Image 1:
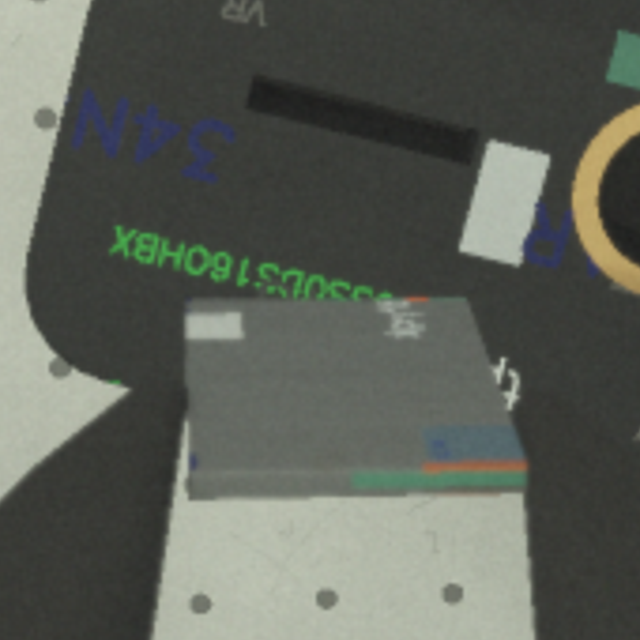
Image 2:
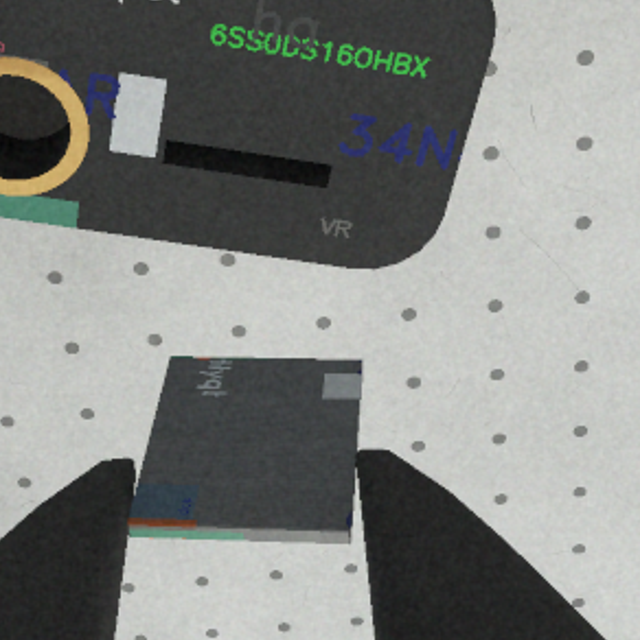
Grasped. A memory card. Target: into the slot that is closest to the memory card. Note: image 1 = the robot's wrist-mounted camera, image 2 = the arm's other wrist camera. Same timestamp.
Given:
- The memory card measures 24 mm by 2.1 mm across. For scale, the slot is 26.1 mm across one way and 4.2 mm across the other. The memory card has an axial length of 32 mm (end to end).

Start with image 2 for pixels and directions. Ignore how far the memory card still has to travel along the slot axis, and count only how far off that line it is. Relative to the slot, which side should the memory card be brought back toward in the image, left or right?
Left

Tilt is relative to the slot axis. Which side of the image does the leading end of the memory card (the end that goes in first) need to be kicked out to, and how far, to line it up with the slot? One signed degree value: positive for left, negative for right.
6°

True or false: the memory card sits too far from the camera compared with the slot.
False

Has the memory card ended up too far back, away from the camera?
No

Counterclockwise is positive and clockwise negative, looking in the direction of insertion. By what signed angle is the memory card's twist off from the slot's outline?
+13°

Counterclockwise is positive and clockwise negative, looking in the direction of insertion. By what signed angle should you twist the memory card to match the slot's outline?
-13°
